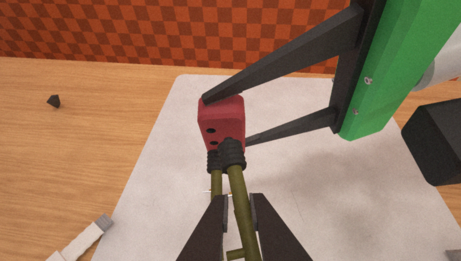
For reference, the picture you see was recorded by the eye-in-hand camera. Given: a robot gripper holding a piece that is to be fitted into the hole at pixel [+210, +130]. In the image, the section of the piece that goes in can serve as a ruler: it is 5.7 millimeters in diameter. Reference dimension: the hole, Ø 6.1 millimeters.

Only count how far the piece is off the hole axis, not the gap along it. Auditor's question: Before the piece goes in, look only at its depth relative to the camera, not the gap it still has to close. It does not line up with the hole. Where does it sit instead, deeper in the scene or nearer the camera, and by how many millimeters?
Nearer the camera, 3.6 mm

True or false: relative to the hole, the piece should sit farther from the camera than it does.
True

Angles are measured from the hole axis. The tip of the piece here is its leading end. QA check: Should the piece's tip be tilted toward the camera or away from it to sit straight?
The tip should be tilted 7° toward the camera.

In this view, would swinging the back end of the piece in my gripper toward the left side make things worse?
No

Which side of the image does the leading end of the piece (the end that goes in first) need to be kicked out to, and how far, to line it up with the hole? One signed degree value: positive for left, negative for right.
-8°

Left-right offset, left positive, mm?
-10.2 mm
